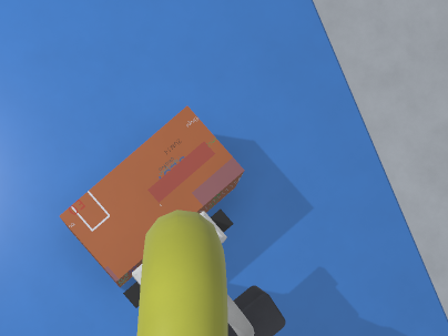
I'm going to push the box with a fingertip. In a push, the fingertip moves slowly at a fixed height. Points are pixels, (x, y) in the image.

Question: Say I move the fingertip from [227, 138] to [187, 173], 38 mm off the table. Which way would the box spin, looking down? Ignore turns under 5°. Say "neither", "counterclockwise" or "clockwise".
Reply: neither
